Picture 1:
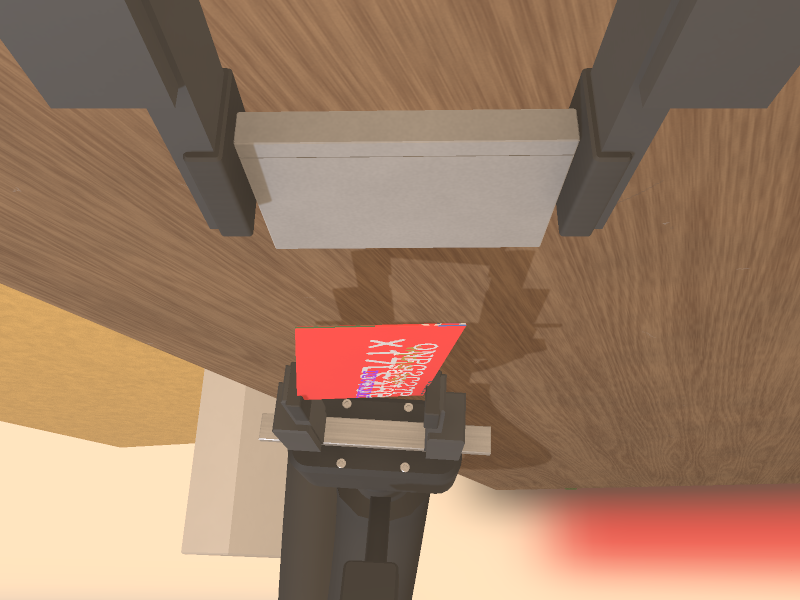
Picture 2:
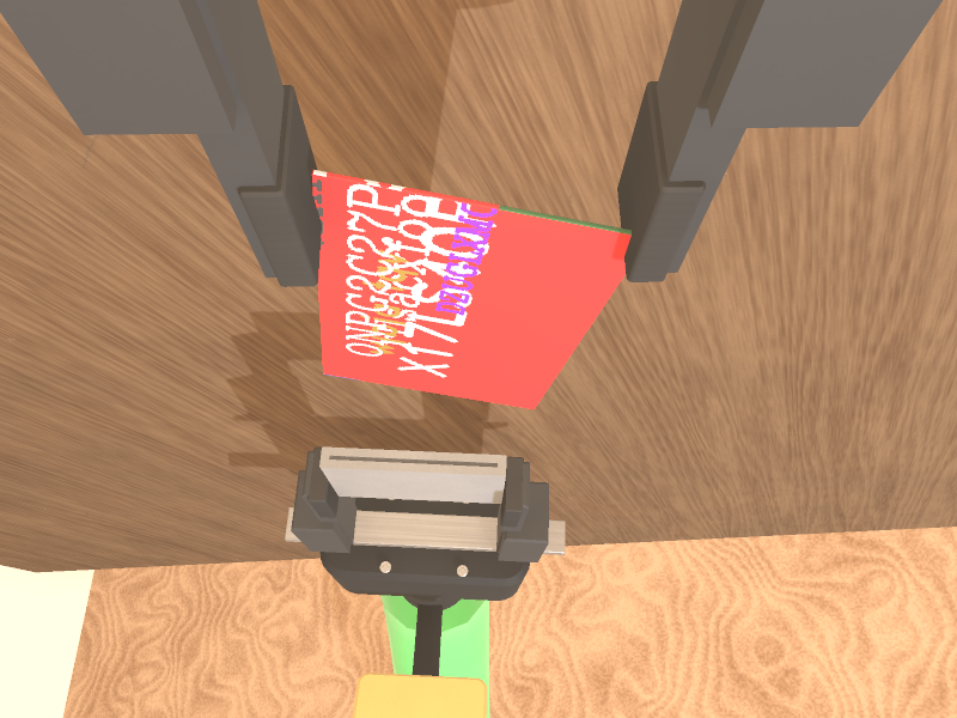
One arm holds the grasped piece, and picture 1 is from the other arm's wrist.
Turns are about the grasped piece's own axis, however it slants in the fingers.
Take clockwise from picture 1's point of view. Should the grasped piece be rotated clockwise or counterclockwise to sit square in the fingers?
Clockwise

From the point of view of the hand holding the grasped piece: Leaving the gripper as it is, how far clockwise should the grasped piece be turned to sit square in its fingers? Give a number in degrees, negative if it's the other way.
-8.0

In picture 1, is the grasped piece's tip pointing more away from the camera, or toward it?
Toward

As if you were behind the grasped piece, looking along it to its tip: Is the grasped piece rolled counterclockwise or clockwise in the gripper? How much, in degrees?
Clockwise, 8.0 degrees
